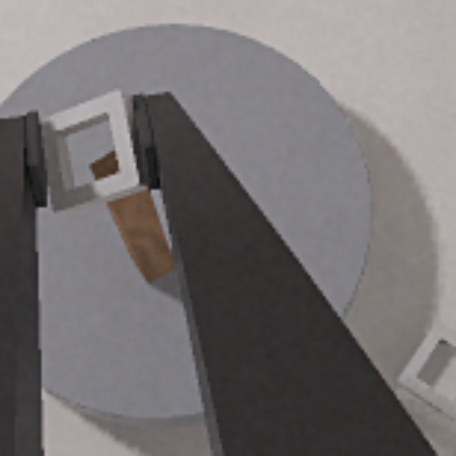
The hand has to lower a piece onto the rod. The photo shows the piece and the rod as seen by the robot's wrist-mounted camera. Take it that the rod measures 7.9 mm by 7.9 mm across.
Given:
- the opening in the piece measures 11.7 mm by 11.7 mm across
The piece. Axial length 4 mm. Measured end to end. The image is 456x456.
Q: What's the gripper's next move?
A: Swing the piece's back end 23° to the right and 3° further from the camera, pivoting on its lower end. Roll it 22° anticlockwise, as seen from its back end. Move the piece 2.2 mm to the right and 1.6 mm nearer to the camera. Then push it straight on.
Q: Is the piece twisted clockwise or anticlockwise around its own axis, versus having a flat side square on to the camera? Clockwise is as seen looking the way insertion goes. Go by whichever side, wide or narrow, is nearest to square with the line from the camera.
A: anticlockwise
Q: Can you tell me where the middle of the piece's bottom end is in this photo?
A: x=97, y=155
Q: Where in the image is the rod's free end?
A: x=116, y=170
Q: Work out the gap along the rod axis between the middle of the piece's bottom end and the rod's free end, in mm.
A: 5.6 mm
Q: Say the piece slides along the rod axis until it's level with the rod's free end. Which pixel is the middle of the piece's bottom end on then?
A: x=102, y=167
